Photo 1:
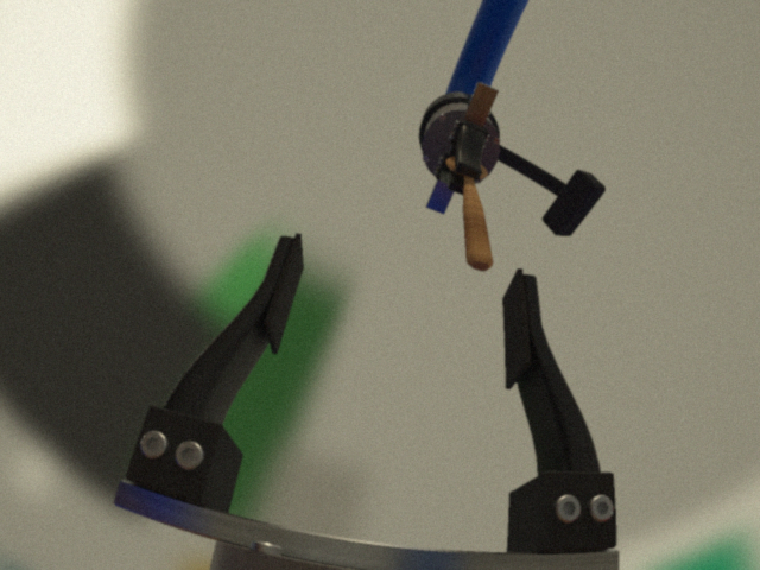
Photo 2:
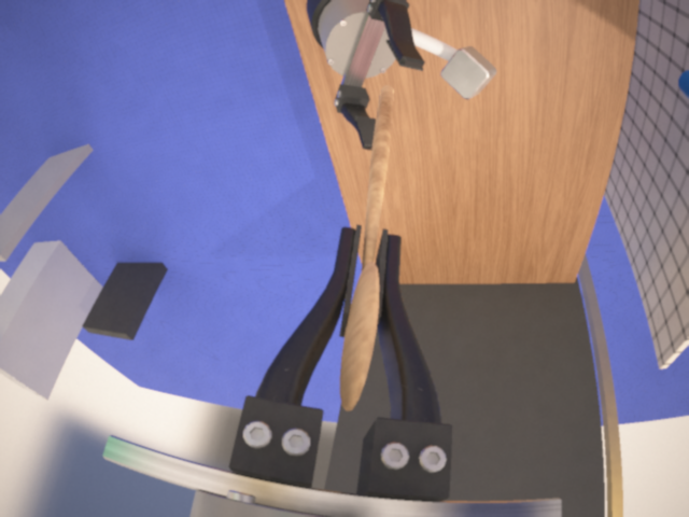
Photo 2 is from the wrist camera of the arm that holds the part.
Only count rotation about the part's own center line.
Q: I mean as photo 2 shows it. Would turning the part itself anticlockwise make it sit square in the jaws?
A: Yes
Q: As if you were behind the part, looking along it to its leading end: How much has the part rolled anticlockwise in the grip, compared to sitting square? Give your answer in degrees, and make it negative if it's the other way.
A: -8
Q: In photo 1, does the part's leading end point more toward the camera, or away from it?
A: Toward
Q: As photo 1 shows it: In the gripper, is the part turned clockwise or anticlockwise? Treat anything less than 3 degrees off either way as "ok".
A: Anticlockwise
